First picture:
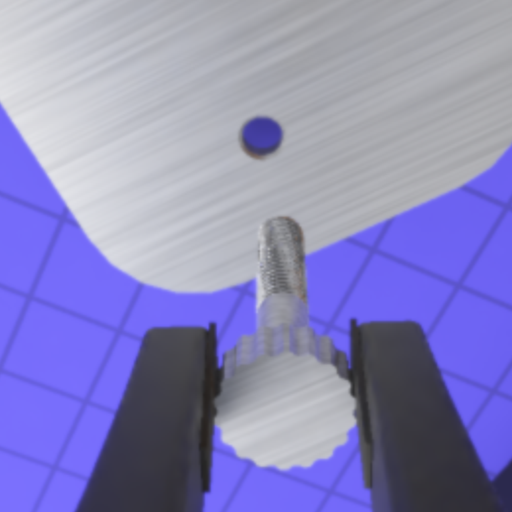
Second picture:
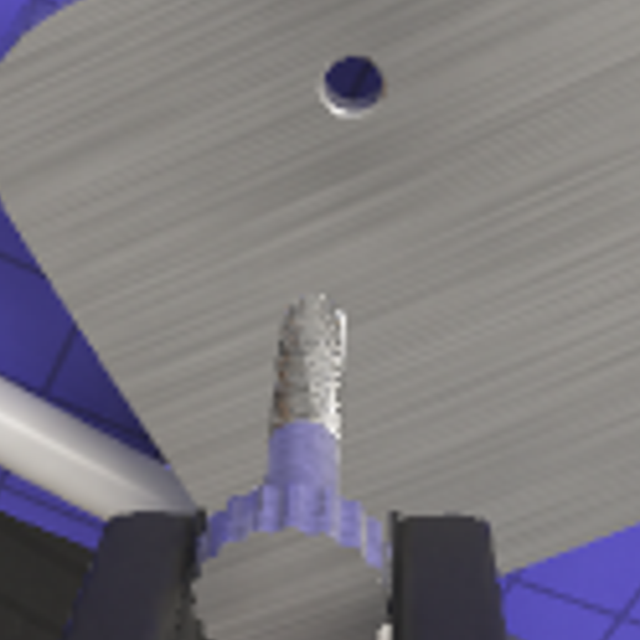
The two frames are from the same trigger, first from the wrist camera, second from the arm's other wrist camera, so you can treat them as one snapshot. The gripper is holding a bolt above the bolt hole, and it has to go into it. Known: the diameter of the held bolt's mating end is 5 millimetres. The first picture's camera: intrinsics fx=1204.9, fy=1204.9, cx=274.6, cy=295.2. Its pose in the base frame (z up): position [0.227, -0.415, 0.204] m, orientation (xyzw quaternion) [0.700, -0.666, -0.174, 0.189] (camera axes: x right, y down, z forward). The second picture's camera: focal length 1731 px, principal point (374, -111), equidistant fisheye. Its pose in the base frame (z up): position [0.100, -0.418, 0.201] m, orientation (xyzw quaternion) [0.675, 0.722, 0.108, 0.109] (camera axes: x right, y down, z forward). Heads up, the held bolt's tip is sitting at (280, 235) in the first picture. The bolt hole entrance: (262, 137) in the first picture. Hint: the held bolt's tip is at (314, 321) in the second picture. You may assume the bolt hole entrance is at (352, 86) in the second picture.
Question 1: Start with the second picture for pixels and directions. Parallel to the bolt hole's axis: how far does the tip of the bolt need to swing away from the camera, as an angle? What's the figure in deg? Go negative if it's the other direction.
0.0
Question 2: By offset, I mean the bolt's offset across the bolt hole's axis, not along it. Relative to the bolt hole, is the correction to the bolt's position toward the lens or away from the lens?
Toward the lens
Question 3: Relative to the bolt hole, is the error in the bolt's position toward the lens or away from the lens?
Away from the lens
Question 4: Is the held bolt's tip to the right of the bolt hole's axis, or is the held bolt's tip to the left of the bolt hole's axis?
Left
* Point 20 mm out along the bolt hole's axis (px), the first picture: (262, 201)
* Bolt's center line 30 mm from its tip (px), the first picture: (284, 395)
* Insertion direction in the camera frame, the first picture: [-0.01, -0.50, 0.87]
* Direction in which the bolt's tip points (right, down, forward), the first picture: [-0.01, -0.50, 0.87]
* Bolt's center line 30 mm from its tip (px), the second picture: (293, 578)
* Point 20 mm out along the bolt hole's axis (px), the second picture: (347, 185)
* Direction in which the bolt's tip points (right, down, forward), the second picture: [0.01, -0.30, 0.95]
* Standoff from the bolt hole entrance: 36 mm
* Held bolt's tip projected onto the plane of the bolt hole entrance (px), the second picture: (331, 120)
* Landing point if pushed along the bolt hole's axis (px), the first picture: (277, 112)
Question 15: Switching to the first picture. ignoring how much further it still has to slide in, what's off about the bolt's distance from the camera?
it's too close
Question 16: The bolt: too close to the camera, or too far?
Too close
